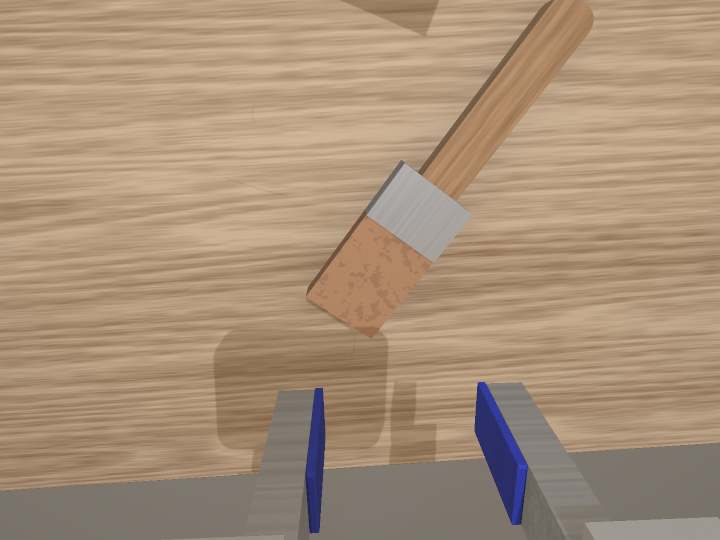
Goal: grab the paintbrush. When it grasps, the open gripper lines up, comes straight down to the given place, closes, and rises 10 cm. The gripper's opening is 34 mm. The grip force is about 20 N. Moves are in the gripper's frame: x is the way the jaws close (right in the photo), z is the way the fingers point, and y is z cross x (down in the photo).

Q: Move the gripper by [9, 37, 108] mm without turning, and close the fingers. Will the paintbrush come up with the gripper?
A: No
